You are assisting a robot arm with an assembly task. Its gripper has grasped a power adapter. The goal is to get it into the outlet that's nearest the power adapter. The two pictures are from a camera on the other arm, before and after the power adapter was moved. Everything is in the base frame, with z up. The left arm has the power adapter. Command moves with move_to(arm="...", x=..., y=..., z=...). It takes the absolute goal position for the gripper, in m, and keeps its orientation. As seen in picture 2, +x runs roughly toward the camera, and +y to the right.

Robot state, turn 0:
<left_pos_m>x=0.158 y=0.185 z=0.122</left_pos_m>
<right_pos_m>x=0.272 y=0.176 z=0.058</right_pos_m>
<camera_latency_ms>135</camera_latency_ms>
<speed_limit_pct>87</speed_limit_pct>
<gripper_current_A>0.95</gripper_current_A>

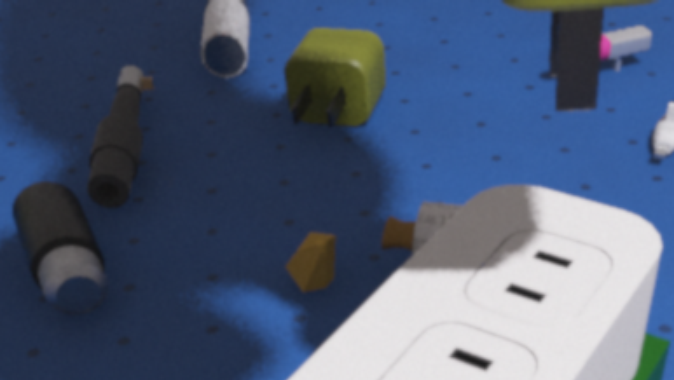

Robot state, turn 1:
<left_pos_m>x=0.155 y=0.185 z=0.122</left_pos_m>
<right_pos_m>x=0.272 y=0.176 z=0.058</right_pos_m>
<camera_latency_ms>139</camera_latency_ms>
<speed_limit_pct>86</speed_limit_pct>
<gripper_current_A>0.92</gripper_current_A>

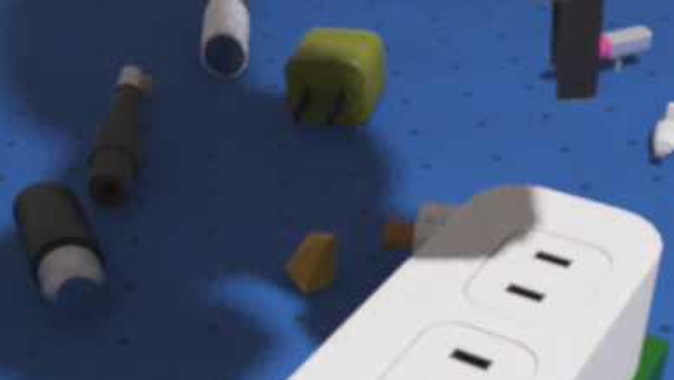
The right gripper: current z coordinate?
0.058 m
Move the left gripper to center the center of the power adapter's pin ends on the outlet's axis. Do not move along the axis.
move_to(arm="left", x=0.151, y=0.182, z=0.122)
